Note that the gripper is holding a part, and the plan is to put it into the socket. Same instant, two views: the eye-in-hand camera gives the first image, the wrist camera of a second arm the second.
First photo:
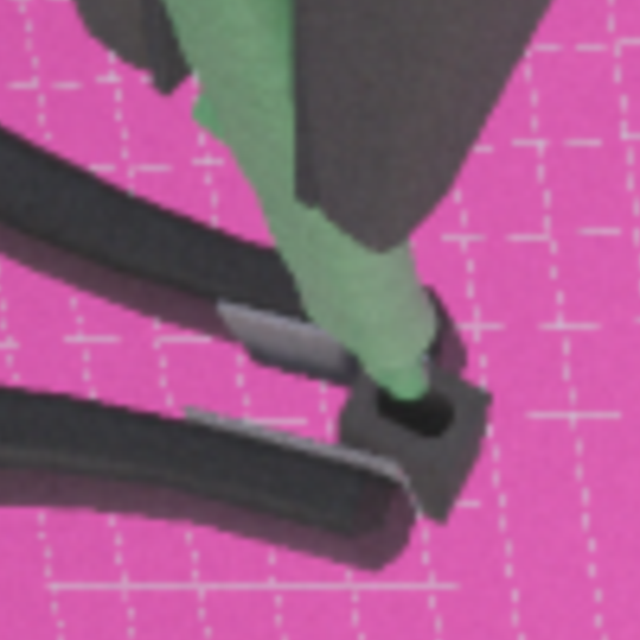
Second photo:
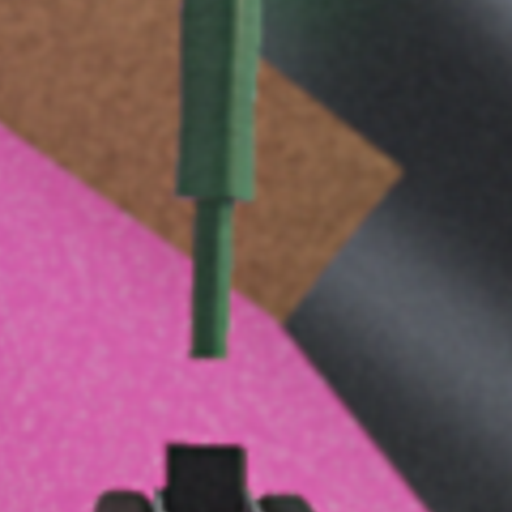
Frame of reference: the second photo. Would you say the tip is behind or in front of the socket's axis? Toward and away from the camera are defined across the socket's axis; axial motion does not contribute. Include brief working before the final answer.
The second photo: tip at (208, 360), socket at (208, 446)
The first photo: tip at (395, 370), socket at (414, 406)
Let g be the gap along the axis, d the offset away from the second photo's camera, and s the offset to the right in the second photo
s ≈ -0.4 mm
In the second photo it looks 8.6 mm out along the axis: 1.0 g - 0.05 d = 8.6
In the first photo it looks -1.6 mm across the axis (right is positive): 0.96 d - 0.28 s = -1.6
Solving: g = 8.5 mm, d = -1.8 mm
=> In front
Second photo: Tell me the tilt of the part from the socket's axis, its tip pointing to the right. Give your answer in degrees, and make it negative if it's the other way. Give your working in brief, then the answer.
Tip at (208, 360)
30 mm back along its center line: (218, 54)
If it were straight, that would be at (222, 63)
The difference has a component of 4.1 px to the left
At about 10.06 px/mm, that's 4.1 / 10.06 = 0.4 mm
Its back end leans asin(0.4 / 30) = 1° that way, so its tip points to the right
=> 1
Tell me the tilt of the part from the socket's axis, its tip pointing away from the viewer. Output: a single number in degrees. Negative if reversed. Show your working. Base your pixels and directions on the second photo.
Tip at (208, 360)
30 mm back along its center line: (218, 54)
If it were straight, that would be at (222, 63)
The difference has a component of 12.3 px toward the viewer
At about 3.03 px/mm, that's 12.3 / 3.03 = 4.1 mm
Its back end leans asin(4.1 / 30) = 8° that way, so its tip points away from the viewer
=> 8
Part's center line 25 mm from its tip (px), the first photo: (353, 270)
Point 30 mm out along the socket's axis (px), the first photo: (420, 315)
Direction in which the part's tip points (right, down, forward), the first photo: [0.12, 0.21, 0.97]
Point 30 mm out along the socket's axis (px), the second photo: (221, 152)
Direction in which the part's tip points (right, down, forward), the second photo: [-0.03, 0.99, 0.13]
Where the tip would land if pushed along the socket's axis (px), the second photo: (204, 445)
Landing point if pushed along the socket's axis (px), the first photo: (394, 394)
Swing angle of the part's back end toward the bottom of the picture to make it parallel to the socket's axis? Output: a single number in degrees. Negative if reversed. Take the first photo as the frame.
3
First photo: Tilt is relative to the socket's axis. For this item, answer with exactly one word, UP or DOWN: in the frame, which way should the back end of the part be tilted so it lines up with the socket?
DOWN
